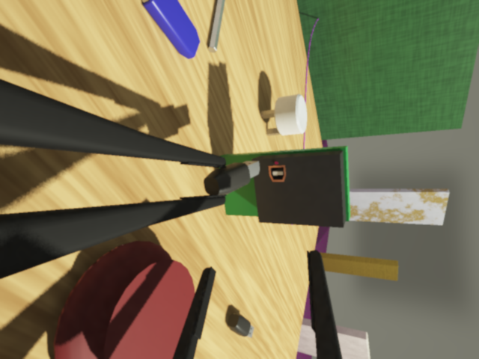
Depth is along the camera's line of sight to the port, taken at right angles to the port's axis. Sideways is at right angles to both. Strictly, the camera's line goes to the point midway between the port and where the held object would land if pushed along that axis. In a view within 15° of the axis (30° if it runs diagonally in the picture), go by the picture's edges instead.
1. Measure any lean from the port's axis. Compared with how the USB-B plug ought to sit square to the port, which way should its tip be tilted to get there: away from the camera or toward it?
Away from the camera

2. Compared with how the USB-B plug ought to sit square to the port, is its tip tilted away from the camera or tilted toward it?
Toward it

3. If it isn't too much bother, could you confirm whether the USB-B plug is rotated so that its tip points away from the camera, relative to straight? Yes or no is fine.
No

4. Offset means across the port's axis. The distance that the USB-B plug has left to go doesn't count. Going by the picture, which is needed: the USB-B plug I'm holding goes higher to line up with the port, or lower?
lower

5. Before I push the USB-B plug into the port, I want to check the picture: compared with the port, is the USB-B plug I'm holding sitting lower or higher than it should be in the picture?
higher

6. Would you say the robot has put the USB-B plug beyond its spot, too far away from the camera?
Yes
